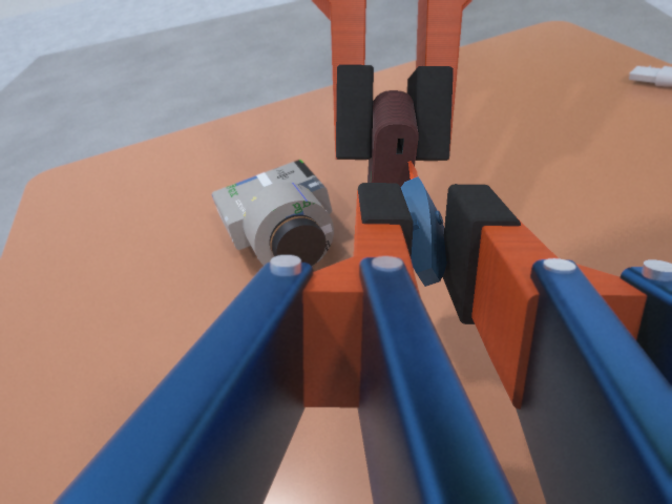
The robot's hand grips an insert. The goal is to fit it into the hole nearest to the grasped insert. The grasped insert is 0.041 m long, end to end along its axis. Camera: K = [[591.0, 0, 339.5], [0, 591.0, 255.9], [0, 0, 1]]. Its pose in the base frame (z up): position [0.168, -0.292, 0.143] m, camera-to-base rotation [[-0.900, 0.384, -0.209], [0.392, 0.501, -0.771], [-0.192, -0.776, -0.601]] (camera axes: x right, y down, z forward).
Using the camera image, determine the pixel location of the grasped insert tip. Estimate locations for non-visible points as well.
[412, 166]

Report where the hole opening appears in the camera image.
[400, 146]

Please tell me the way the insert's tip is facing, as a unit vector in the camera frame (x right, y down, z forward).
[0.00, -0.71, 0.70]

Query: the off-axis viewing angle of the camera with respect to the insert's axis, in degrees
37

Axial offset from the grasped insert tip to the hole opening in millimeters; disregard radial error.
1.2 mm

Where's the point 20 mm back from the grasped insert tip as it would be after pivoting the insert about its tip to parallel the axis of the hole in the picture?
[419, 215]

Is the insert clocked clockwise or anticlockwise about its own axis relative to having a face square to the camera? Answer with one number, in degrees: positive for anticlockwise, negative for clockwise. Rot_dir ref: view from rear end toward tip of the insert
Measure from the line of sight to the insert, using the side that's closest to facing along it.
+17

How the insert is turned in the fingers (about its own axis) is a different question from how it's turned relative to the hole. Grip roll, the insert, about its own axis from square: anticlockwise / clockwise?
Anticlockwise

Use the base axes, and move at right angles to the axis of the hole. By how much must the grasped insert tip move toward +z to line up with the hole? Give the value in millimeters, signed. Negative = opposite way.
+6.1

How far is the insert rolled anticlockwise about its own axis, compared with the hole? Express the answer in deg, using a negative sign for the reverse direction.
+29

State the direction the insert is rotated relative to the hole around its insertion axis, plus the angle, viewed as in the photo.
counterclockwise, 29°

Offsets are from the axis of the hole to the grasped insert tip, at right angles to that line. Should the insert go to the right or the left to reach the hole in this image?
The left

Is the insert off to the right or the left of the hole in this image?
The right

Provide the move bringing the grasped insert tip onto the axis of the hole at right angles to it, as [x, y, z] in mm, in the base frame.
[2.6, -0.4, 6.1]

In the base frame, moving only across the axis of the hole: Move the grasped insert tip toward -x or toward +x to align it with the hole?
+x

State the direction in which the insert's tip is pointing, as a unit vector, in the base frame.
[-0.42, -0.90, 0.13]

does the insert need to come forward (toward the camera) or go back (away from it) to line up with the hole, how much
forward, 6.2 mm

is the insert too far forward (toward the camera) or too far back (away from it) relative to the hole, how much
too far back, 6.2 mm
